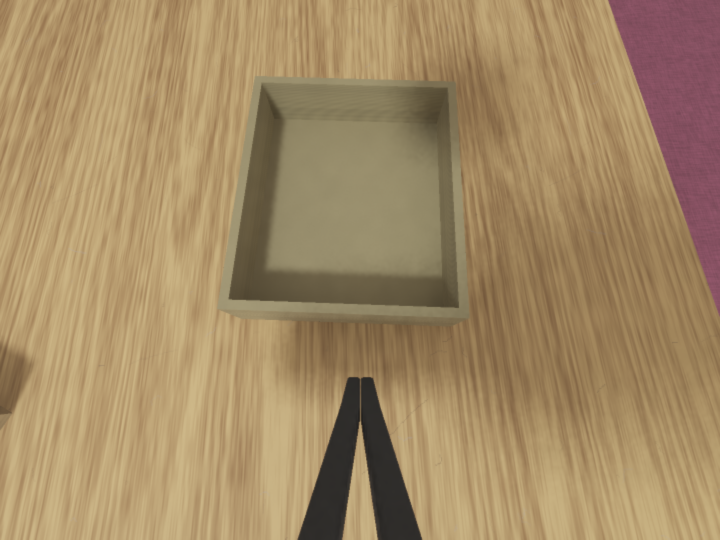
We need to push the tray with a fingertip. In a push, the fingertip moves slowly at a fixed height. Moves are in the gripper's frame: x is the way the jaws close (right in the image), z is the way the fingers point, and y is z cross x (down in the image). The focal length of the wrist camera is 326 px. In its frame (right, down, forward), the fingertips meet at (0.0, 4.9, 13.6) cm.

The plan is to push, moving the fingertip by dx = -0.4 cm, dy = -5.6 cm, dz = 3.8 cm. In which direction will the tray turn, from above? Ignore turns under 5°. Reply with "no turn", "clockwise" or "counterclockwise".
no turn

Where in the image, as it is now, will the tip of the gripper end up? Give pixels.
(351, 235)

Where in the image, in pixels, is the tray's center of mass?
(350, 202)

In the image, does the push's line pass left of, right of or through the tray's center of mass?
Through it

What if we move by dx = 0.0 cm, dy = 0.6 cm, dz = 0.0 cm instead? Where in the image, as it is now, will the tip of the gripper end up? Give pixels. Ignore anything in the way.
(360, 398)

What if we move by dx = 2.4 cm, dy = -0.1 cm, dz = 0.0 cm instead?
(417, 384)

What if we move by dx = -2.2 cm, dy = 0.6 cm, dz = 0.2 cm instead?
(309, 394)

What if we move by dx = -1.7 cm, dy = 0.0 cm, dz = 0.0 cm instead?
(320, 386)
